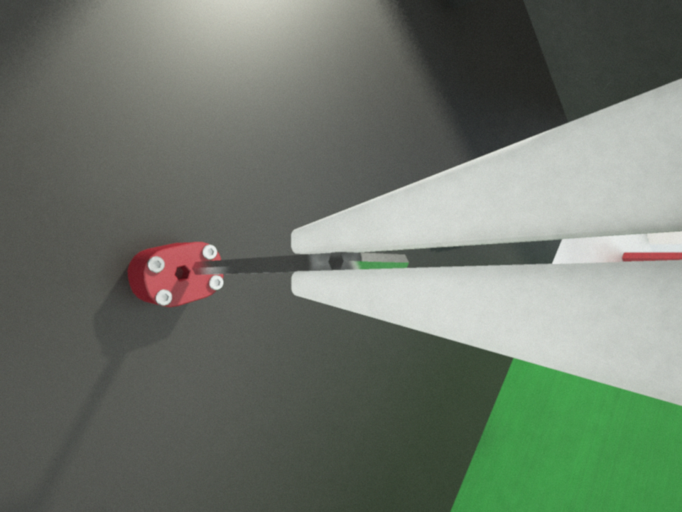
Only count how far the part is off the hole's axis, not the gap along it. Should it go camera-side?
Yes.
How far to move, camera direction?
4 mm toward the camera.
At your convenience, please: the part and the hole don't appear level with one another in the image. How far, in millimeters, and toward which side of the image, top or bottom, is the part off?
Toward the top, 3 mm
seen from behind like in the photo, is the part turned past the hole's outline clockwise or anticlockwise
clockwise
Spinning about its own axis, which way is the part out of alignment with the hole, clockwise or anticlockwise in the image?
It's out clockwise.
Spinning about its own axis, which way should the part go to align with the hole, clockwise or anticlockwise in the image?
It should go anticlockwise.
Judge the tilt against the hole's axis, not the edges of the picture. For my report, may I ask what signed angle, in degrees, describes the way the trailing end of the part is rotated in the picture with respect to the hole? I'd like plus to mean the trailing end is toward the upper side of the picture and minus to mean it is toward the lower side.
+3°
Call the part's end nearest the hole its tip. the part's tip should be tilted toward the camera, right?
no
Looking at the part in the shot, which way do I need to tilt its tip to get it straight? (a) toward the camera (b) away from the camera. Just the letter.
b
